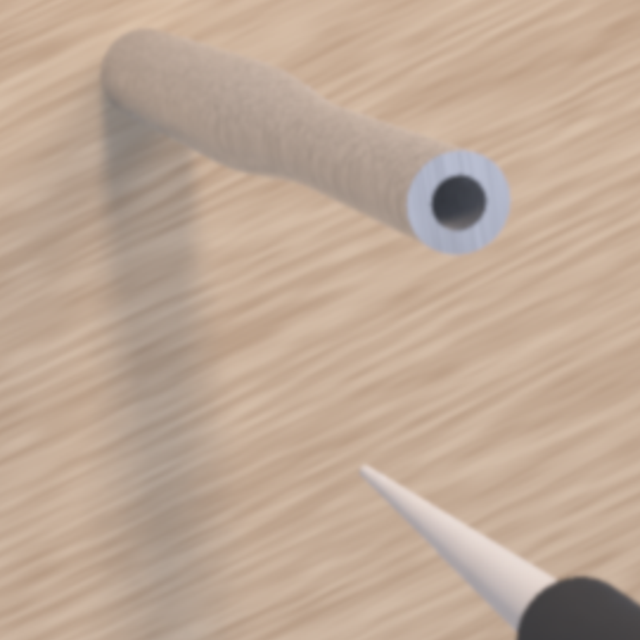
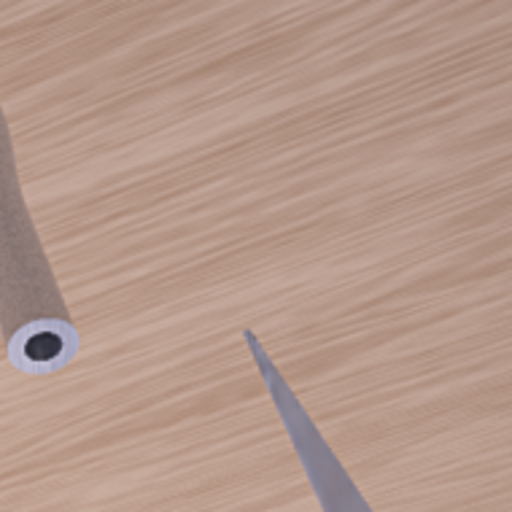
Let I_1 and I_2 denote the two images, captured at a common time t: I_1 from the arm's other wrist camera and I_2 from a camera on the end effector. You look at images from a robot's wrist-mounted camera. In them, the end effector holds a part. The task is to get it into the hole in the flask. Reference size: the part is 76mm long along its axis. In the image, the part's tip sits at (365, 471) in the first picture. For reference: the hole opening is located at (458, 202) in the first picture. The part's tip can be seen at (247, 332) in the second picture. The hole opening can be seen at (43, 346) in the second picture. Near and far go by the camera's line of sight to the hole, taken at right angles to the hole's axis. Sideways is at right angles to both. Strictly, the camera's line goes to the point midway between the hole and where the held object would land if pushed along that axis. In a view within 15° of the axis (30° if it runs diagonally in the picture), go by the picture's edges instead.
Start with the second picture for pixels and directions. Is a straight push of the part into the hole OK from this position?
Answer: Not yet. Tilt the part's tail end 2 degrees closer to the camera, pivoting on its tip. Shift the part 27 mm left and 10 mm farther from the camera. Then guide it straight in.
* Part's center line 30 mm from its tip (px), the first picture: (527, 598)
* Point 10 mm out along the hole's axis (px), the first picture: (504, 221)
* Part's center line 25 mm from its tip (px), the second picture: (331, 484)
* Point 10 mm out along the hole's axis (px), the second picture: (58, 391)
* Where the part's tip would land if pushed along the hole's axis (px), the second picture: (188, 233)
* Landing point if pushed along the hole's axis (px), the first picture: (281, 396)
